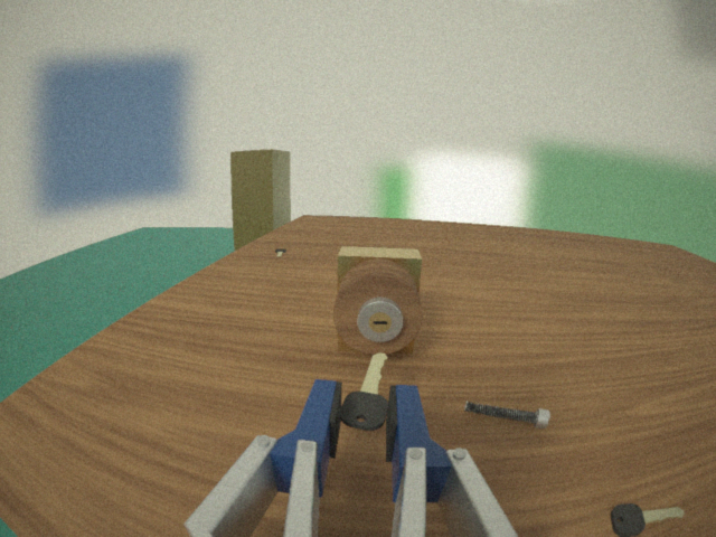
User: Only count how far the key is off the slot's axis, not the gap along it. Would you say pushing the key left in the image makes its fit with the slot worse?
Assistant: No
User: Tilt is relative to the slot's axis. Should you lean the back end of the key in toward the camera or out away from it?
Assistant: toward
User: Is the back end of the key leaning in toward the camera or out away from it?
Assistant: away
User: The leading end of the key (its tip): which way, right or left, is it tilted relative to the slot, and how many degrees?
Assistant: Right, 11°
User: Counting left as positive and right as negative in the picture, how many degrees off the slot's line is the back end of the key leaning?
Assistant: 11°
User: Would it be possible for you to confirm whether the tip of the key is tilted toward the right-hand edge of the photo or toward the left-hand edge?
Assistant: It is tilted toward the right-hand edge.
